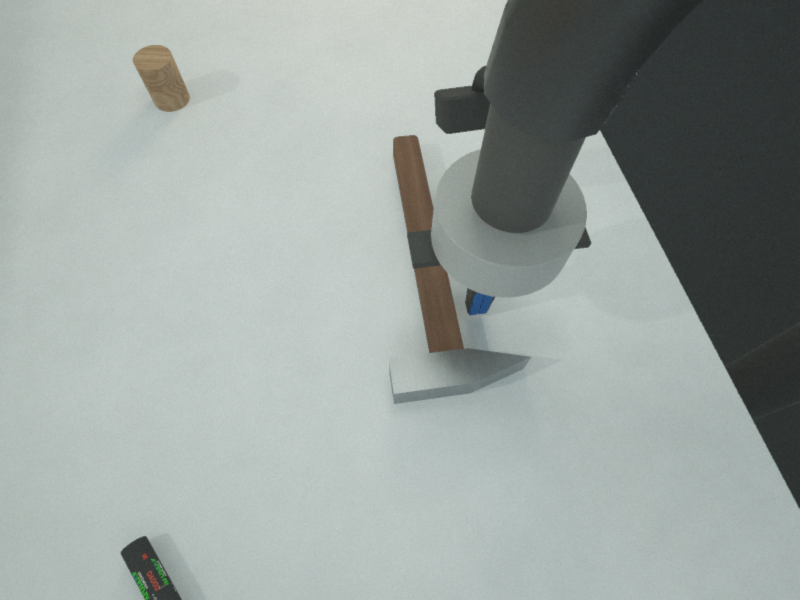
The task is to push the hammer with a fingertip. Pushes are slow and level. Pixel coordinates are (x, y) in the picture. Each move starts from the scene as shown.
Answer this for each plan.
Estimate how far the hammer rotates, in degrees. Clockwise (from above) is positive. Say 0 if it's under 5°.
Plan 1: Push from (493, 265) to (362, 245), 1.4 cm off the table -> -34
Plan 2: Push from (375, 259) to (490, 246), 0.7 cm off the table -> 37
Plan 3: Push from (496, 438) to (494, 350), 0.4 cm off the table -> -29
